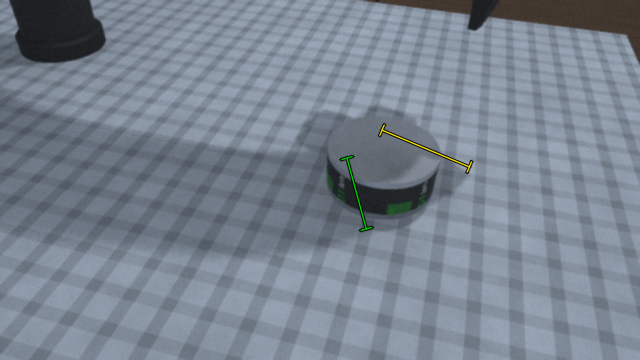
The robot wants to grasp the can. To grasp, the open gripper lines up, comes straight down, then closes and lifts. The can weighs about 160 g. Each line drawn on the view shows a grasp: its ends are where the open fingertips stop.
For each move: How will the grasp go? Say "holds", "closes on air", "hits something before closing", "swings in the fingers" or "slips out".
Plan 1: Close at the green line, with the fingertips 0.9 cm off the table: hits something before closing
